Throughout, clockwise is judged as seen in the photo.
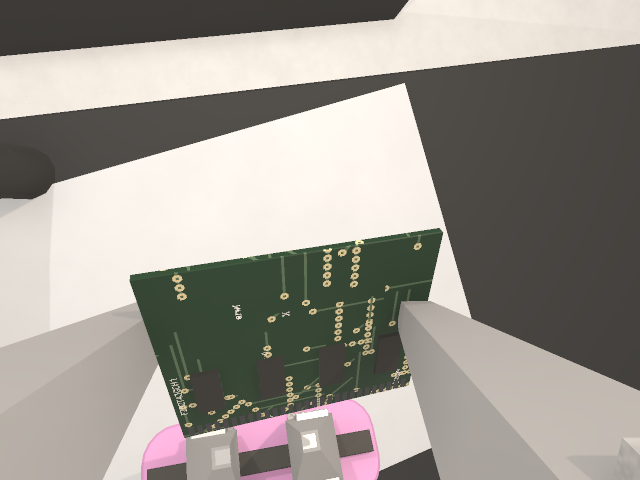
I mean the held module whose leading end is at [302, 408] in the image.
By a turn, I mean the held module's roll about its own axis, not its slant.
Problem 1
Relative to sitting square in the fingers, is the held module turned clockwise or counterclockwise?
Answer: Counterclockwise
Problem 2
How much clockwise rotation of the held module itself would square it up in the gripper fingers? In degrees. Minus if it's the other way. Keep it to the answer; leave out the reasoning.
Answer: +14
